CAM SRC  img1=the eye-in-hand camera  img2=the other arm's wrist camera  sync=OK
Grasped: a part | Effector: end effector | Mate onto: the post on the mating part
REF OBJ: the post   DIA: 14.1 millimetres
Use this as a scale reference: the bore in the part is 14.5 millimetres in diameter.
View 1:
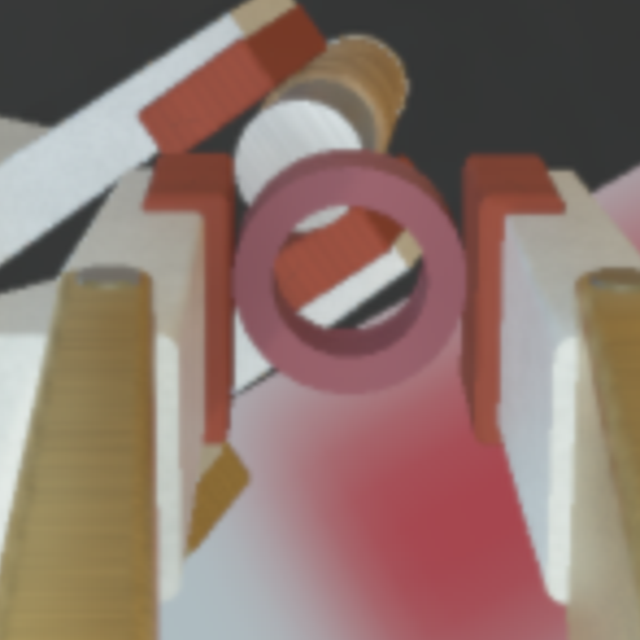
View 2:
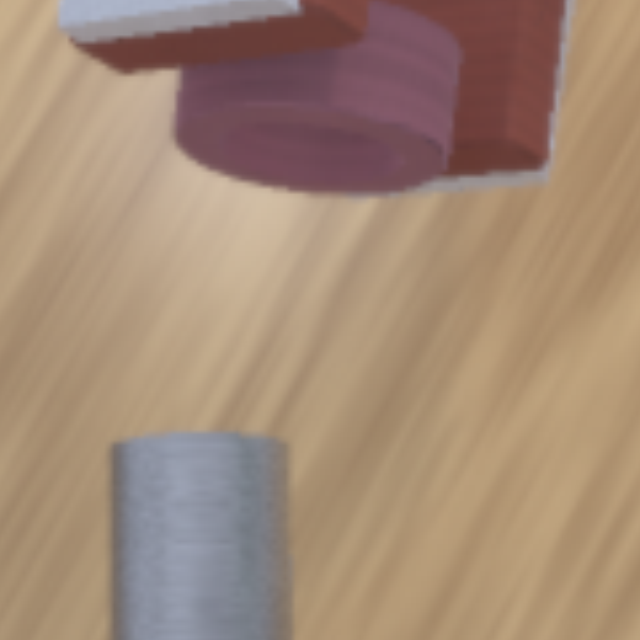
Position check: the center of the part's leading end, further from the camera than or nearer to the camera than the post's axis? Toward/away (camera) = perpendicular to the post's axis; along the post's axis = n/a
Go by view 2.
further
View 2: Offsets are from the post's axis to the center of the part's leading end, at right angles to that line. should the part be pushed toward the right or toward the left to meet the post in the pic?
toward the left
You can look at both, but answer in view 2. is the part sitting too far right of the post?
yes
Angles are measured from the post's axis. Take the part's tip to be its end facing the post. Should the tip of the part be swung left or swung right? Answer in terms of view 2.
It should be swung right.
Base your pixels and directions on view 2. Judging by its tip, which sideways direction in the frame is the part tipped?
Left
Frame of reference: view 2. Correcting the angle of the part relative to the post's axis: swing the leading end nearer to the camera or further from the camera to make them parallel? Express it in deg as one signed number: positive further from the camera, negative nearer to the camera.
1
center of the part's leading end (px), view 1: (347, 257)
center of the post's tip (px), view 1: (299, 165)
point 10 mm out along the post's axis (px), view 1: (291, 176)
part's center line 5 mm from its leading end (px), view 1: (349, 271)
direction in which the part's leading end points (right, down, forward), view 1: [-0.01, -0.21, 0.98]
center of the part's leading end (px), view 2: (309, 153)
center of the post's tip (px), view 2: (199, 448)
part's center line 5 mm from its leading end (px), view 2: (316, 91)
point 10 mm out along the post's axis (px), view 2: (198, 320)
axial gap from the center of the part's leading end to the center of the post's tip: 24 mm
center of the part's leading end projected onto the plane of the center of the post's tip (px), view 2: (312, 452)
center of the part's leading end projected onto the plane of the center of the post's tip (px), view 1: (360, 222)
